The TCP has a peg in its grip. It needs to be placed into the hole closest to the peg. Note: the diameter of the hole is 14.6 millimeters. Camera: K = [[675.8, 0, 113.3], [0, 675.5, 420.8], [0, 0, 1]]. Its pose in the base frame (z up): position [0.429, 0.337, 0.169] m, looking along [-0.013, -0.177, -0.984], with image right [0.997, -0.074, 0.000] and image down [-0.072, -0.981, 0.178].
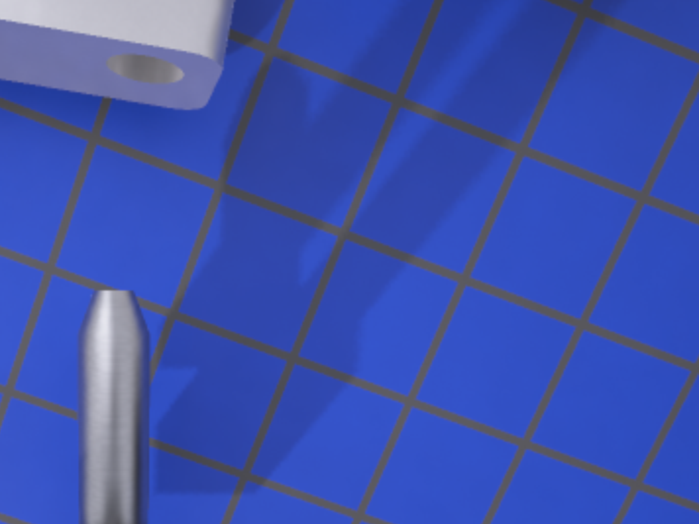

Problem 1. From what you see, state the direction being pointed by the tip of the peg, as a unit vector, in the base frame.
[0.07, 1.00, 0.00]

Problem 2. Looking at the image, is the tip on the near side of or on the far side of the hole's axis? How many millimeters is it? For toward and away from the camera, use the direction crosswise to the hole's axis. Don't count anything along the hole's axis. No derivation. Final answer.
near side, 5.7 mm

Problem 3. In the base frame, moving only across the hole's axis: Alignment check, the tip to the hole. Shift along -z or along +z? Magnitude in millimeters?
-z, 5.7 mm

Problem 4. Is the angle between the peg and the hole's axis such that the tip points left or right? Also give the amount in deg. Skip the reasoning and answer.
left, 9°

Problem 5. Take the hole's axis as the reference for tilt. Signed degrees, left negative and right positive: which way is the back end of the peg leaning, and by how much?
+9°

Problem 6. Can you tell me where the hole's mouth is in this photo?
(144, 69)

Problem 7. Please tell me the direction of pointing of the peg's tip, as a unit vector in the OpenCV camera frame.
[0.00, -0.98, -0.18]

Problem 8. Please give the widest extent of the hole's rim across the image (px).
78 px

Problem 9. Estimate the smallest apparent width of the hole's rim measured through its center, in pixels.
26 px

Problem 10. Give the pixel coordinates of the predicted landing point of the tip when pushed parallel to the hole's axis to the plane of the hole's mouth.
(150, 59)

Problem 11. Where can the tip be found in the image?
(113, 290)

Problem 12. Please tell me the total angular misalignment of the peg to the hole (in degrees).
9°
